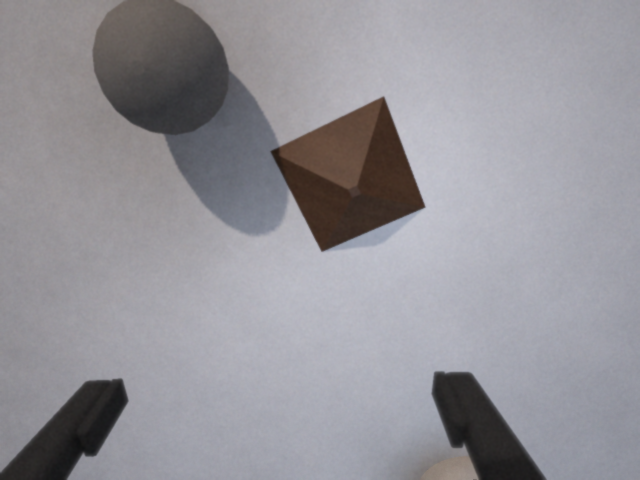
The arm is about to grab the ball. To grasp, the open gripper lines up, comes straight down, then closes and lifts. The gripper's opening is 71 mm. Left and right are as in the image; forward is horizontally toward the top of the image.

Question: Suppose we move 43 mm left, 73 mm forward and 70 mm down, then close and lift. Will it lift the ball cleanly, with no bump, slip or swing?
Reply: Yes

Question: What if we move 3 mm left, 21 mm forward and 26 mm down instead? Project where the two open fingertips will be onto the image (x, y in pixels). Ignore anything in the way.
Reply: [145, 257] and [403, 251]
